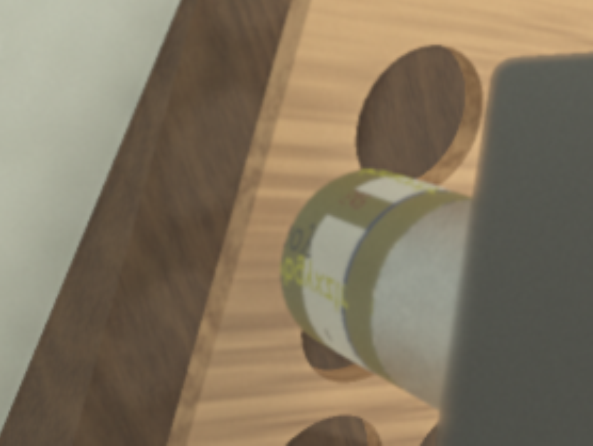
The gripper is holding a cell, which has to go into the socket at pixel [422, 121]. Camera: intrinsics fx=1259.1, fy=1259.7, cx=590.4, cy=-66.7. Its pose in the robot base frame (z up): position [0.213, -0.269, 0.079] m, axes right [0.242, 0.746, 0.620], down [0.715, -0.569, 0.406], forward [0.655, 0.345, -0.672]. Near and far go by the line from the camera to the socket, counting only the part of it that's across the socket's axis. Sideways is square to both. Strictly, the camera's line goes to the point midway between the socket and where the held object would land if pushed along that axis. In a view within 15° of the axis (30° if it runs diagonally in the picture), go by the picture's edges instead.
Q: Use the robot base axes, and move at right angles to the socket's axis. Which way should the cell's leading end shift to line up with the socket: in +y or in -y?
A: +y
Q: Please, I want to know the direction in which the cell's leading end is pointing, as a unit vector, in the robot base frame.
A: [0.35, -0.19, -0.92]
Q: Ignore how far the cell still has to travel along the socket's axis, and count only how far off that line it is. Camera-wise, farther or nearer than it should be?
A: Nearer
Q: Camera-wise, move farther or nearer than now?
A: Farther
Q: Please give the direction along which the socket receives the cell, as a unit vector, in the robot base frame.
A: [0.14, -0.17, -0.97]
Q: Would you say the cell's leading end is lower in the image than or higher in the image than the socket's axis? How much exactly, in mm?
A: lower, 15.9 mm
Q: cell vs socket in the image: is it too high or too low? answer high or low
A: low
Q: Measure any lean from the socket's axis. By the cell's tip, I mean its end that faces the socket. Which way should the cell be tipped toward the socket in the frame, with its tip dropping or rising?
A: rising
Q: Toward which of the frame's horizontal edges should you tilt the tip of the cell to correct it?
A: Toward the top edge
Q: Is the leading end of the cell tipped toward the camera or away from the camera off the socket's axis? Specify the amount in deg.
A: away, 11°
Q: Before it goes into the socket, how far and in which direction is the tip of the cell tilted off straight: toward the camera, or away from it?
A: 11° away from the camera
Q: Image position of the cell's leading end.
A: (360, 256)
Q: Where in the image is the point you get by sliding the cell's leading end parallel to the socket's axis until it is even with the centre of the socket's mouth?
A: (298, 215)
